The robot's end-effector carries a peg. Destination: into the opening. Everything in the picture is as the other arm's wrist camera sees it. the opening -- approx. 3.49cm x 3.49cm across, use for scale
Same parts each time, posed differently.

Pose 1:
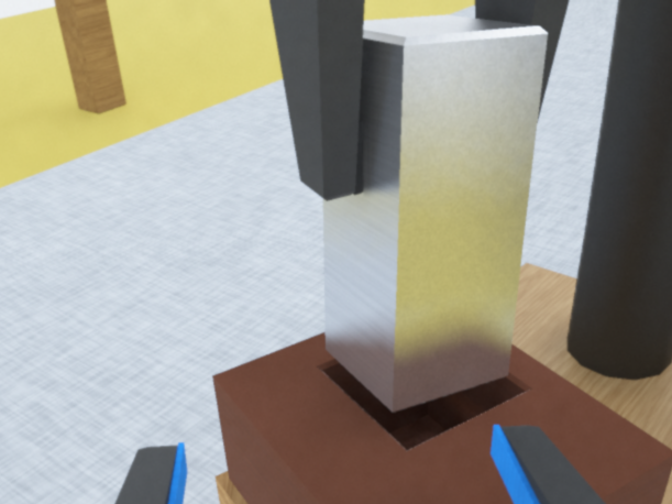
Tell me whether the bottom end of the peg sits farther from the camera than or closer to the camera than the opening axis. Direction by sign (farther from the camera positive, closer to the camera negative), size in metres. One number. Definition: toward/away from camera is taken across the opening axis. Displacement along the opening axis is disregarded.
+0.0009
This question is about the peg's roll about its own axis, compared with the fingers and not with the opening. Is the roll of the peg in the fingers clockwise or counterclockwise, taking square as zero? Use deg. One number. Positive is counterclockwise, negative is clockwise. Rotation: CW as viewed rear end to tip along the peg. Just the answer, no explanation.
0
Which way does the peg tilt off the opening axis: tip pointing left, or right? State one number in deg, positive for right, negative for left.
-1
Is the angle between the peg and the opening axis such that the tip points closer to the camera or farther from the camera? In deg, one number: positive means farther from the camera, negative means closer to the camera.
-7
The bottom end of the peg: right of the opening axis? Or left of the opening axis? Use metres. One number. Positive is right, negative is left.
-0.0019

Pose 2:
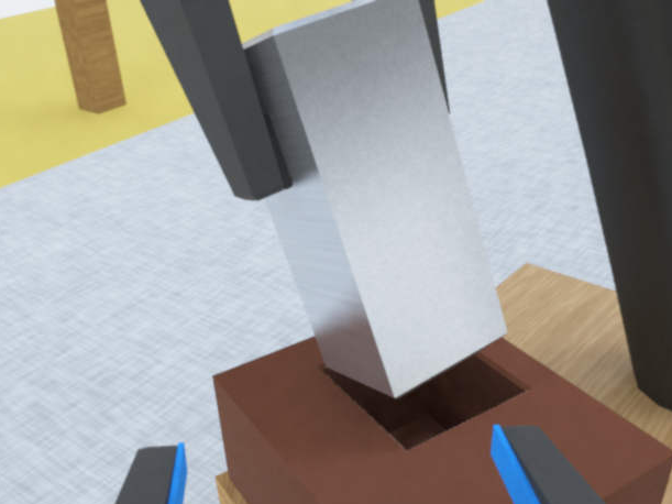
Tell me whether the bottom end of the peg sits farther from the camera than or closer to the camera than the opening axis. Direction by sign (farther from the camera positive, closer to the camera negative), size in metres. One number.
-0.0014
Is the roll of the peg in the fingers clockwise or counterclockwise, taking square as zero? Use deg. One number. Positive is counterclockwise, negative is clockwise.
0
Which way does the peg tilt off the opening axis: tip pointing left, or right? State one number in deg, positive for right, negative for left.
+18
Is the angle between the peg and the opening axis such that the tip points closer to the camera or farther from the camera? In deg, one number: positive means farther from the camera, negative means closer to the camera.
-11
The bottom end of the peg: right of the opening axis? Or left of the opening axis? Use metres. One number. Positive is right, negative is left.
-0.0019

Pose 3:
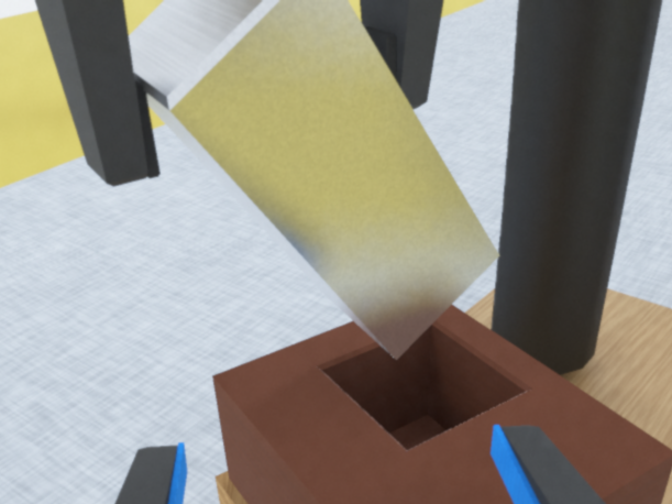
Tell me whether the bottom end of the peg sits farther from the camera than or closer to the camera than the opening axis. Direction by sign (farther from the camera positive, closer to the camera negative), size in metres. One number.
+0.0056
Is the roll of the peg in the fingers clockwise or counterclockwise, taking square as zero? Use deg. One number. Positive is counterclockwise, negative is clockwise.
-3
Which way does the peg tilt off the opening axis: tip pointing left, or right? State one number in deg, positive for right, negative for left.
+26
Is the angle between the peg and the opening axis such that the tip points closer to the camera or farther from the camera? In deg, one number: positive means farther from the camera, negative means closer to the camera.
+22
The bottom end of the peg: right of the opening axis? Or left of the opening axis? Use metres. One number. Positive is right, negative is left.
-0.0036

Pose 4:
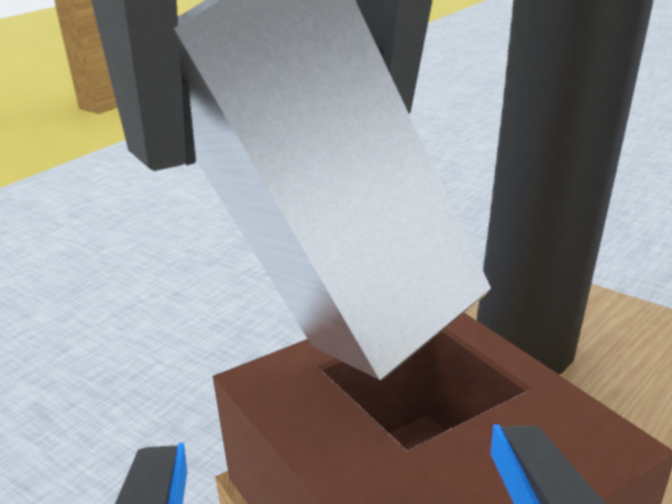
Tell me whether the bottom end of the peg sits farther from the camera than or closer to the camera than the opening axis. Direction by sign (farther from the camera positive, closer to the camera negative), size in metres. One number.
-0.0040
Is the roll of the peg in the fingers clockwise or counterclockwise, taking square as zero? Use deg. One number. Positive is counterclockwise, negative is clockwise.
-4
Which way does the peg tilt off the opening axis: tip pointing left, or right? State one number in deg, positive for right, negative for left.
+26
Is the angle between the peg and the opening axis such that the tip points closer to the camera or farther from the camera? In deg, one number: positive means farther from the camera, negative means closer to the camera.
-3
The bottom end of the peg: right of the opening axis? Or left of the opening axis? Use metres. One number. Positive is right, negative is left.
-0.0056

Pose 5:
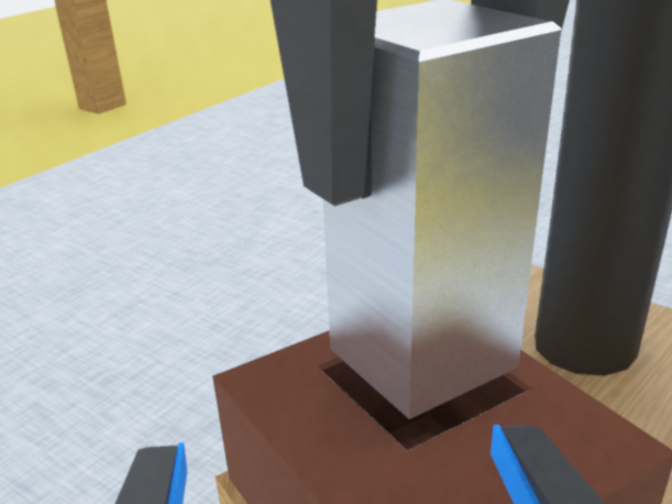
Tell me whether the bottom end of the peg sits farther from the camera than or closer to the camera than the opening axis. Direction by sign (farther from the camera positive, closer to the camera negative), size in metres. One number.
0.0000
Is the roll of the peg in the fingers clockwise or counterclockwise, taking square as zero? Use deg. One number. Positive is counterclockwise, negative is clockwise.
0
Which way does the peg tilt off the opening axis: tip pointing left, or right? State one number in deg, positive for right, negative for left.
0
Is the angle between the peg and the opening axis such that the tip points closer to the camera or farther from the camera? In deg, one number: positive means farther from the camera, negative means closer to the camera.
0
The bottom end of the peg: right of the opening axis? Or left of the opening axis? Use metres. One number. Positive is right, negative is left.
0.0000

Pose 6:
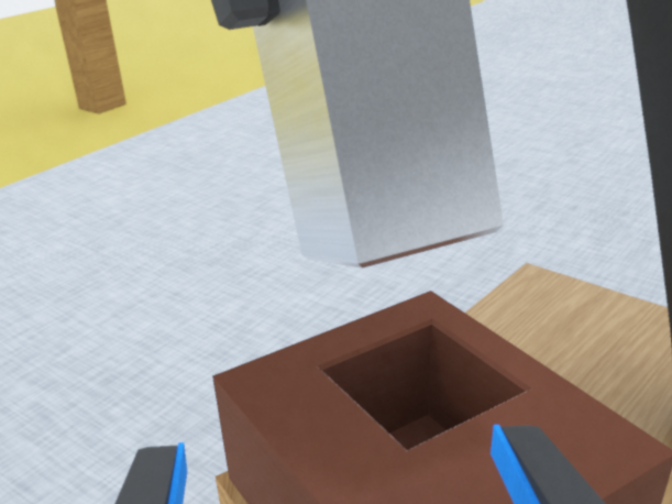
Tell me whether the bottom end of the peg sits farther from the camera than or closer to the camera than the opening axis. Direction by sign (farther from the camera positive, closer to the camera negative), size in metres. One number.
-0.0054
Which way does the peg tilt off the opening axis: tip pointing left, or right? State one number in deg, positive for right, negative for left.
+11
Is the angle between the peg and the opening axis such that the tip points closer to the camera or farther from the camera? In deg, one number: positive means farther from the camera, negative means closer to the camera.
-20
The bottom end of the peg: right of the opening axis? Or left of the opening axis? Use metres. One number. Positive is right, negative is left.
-0.0059

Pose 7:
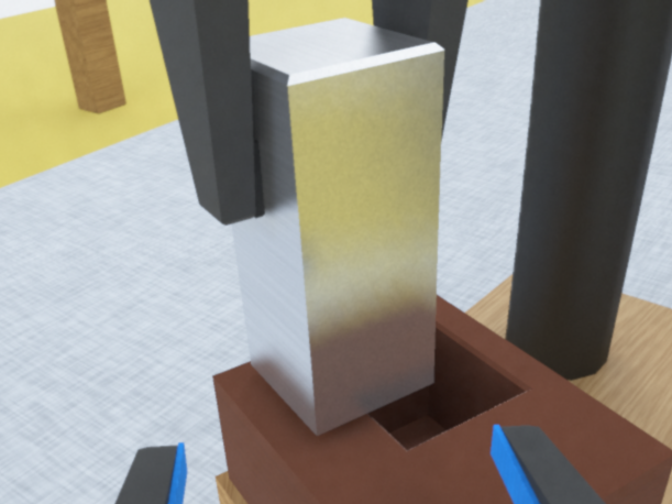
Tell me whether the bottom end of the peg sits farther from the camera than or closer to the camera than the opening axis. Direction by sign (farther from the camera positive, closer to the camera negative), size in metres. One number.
-0.0030
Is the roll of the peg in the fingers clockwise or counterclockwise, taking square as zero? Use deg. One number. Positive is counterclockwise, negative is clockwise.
0
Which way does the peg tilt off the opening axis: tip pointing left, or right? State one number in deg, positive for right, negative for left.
+1
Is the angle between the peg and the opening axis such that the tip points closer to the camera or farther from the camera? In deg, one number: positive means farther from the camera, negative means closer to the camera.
0
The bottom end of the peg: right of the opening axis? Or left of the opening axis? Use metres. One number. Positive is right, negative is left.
-0.0194

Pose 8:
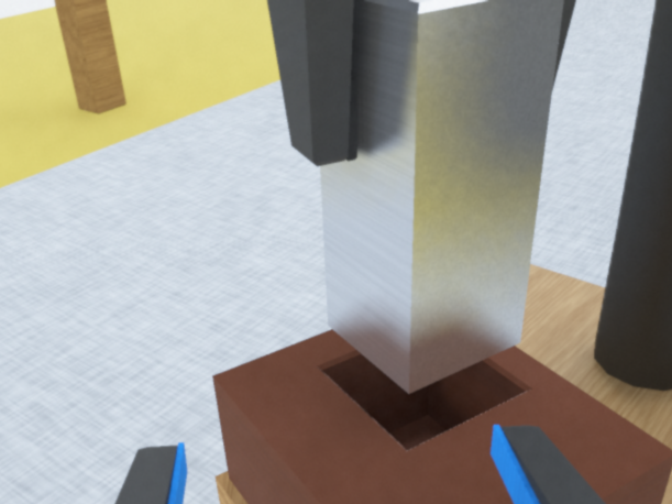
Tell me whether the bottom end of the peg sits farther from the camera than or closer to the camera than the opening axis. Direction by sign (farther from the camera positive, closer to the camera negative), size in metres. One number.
-0.0002
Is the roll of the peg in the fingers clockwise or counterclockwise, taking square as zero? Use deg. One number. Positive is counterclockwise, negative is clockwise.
+8
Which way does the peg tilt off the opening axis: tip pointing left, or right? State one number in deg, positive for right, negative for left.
0
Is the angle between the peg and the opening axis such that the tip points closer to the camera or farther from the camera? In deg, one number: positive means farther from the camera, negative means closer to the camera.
0
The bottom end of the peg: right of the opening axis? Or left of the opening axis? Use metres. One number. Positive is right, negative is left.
-0.0003
